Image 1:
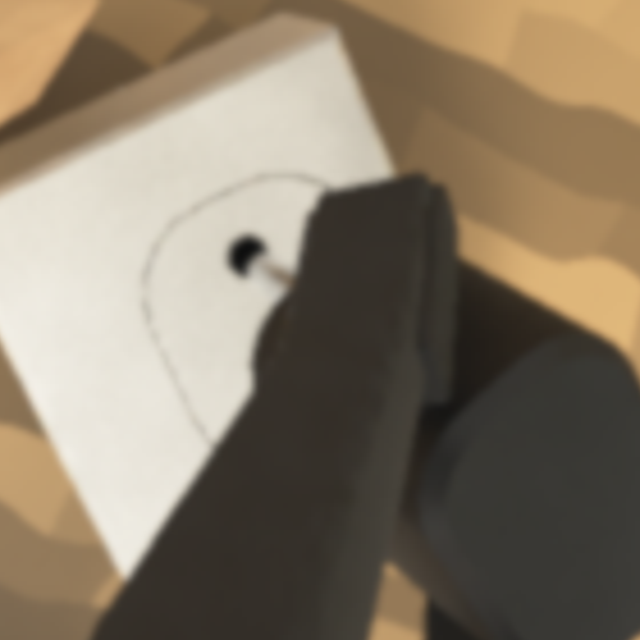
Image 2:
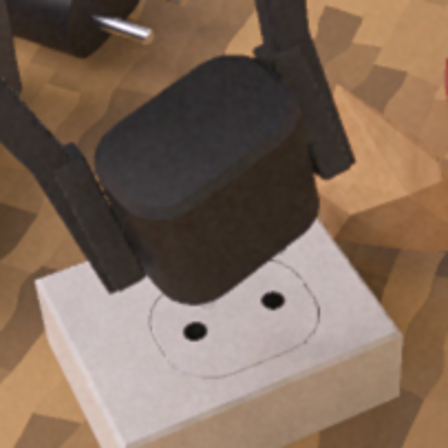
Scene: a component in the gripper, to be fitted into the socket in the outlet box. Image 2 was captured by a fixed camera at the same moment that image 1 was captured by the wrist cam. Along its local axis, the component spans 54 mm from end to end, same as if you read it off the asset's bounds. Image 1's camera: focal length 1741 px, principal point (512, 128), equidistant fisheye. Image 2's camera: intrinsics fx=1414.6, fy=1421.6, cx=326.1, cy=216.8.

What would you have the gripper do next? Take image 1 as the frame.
Swing the component's rear end 11 degrees left and 8 degrees up in the image, pivoting on its tip. Roll it 11 degrees clockwise, as seen from its rear end. Move the component 0.8 mm right and 2.5 mm down in the image. Then slide it straight in.
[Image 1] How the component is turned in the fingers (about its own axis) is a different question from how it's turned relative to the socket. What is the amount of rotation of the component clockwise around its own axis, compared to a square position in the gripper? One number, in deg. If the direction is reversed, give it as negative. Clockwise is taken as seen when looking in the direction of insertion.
-11
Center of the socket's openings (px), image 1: (277, 323)
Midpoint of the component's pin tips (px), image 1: (301, 328)
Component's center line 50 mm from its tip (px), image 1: (557, 508)
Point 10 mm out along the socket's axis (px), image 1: (302, 343)
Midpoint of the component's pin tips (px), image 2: (243, 274)
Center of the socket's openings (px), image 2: (234, 315)
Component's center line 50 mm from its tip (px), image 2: (199, 141)
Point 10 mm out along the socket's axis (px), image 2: (232, 285)
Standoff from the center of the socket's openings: 12.4 mm
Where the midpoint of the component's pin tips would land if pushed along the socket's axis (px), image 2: (245, 312)
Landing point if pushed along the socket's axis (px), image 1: (270, 304)
